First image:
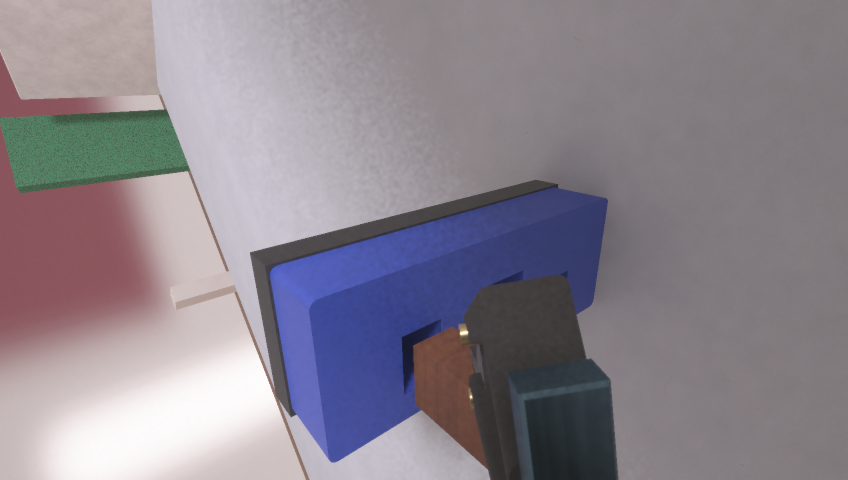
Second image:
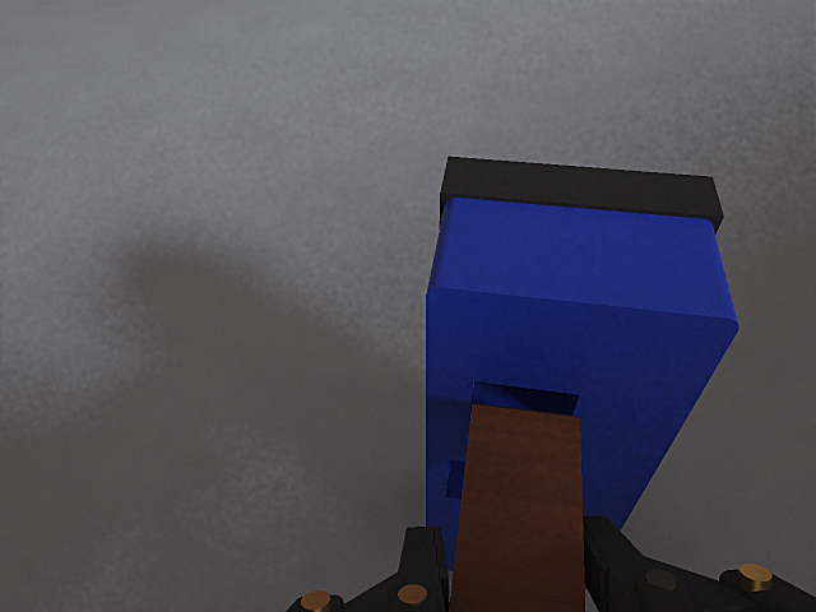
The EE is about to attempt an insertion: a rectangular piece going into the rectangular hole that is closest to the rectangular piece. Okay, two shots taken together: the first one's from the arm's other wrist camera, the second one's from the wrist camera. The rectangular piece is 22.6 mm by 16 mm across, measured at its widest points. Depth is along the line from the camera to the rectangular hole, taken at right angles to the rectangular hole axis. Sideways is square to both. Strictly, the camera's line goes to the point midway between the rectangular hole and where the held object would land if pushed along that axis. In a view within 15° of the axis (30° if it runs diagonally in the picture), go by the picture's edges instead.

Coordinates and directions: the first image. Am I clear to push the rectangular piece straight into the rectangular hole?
Yes. It's lined up and straight, so push it straight in.
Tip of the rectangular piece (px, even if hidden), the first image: (431, 363)
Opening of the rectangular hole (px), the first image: (422, 356)
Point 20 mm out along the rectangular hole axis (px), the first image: (464, 388)
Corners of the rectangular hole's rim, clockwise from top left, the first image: (401, 337), (440, 318), (441, 374), (404, 395)
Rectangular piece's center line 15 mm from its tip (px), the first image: (463, 387)
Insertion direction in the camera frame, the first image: [-0.63, -0.27, 0.73]
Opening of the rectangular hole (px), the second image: (521, 408)
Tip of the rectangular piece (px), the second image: (521, 426)
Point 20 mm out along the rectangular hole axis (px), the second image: (517, 490)
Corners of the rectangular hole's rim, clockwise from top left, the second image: (473, 381), (579, 394), (566, 434), (469, 420)
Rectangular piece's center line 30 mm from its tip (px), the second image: (514, 562)
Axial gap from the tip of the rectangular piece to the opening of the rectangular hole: 4.7 mm
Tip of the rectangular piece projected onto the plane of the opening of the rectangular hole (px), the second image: (522, 408)
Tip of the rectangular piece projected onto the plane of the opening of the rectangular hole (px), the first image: (422, 356)
